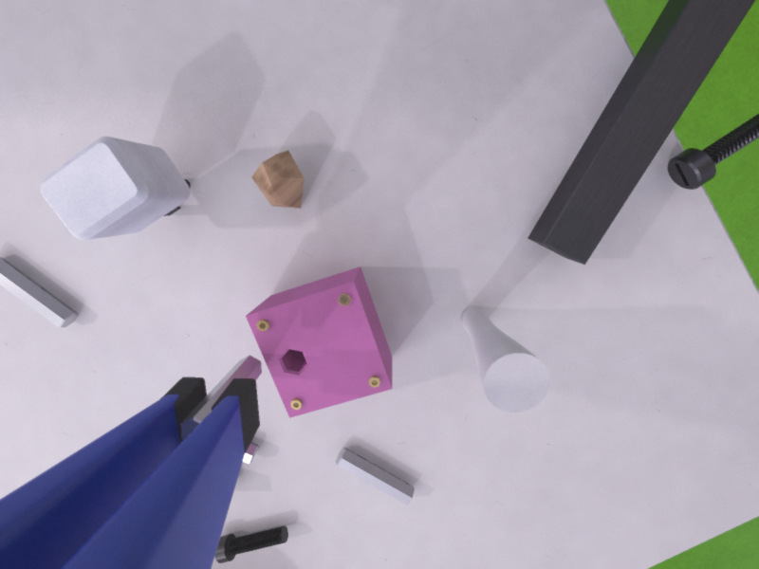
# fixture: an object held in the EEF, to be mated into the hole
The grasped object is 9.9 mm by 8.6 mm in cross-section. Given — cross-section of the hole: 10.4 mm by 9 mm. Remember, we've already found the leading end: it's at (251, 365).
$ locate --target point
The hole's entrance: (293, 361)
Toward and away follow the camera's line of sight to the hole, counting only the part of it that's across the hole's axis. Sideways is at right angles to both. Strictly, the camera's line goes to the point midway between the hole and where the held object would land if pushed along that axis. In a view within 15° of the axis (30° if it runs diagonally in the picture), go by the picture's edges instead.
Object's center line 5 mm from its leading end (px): (246, 371)
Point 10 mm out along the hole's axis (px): (286, 373)
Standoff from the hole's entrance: 2 mm
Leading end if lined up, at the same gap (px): (292, 363)
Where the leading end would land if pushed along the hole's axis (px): (252, 363)
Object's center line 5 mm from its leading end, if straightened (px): (246, 371)
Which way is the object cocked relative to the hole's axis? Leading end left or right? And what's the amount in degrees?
0.0 degrees
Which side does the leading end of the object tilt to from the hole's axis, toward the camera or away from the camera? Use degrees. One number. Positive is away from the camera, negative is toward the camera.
0.0
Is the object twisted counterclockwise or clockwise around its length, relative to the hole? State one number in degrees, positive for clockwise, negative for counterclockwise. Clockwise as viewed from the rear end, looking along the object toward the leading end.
19.3
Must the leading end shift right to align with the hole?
Yes
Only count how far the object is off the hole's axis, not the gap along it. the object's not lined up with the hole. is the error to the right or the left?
to the left
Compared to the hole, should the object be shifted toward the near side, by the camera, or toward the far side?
Toward the near side, 11 mm.
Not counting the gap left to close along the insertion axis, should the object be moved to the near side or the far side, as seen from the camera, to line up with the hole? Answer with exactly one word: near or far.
near
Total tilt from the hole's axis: 0.0 degrees
